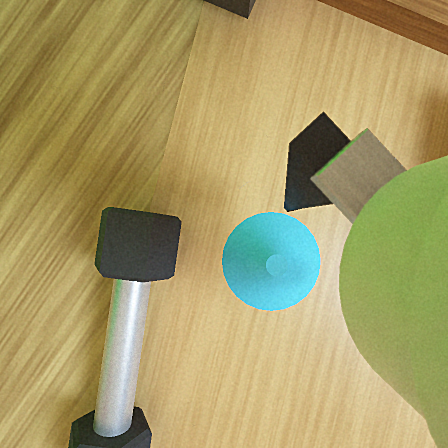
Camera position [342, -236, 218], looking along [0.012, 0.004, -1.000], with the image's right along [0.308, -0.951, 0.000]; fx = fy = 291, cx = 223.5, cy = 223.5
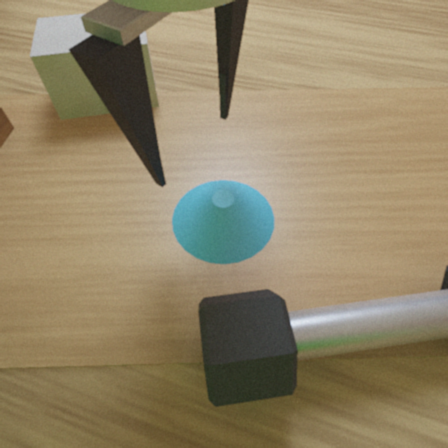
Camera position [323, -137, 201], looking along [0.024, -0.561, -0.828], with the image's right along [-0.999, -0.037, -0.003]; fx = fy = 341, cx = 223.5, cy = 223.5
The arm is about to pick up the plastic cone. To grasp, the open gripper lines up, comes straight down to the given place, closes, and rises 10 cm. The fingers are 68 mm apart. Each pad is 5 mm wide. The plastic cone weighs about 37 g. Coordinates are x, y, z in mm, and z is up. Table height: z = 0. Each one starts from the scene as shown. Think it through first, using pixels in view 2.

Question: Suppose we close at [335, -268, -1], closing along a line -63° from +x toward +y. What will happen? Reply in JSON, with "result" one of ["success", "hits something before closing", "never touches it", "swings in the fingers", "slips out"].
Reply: Open fingertips: [195, 197] and [235, 270]
Their height above the table: -1 mm
Way in: a finger hits the plastic cone at [197, 189].
Answer: {"result": "hits something before closing"}

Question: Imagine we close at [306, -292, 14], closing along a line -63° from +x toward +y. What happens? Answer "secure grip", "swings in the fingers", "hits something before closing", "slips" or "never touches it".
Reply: Open fingertips: [235, 160] and [281, 228]
Their height above the table: 14 mm
Way in: clear.
Between the pads: nothing. They close 4 mm short of it.
Answer: never touches it
